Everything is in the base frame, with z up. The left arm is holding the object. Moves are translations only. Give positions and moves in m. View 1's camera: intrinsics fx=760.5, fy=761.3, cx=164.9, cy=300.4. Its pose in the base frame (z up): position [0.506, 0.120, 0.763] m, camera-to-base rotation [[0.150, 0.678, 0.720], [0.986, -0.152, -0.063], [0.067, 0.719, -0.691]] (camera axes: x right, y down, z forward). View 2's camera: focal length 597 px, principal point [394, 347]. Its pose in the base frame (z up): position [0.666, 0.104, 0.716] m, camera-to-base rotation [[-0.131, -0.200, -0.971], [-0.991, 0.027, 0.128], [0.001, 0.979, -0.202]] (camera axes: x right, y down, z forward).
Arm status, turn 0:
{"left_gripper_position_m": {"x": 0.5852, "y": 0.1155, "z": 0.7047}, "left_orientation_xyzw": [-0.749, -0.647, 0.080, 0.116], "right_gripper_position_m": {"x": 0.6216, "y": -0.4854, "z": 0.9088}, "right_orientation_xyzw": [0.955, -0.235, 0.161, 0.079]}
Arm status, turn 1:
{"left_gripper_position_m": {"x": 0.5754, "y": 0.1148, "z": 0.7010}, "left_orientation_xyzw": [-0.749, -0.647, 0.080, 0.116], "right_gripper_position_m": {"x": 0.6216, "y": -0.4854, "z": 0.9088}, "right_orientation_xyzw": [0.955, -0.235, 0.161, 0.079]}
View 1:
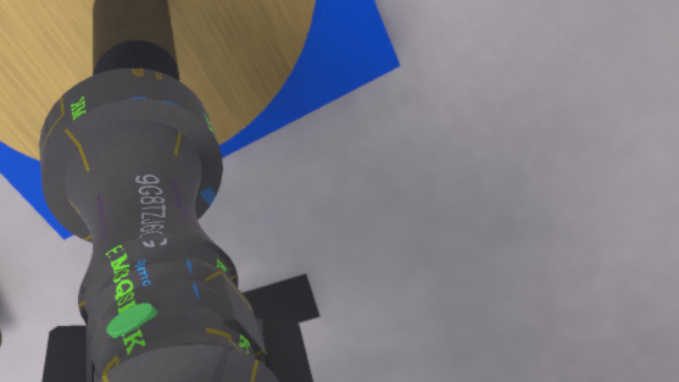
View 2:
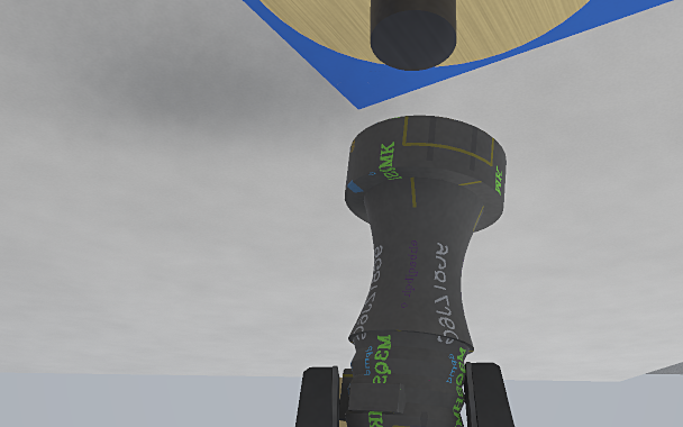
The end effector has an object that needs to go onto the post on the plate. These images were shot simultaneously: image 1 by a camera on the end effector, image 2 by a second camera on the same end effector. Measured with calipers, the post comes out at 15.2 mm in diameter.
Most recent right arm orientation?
[0.955, -0.235, 0.161, 0.079]

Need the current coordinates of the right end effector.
{"x": 0.6216, "y": -0.4854, "z": 0.9088}
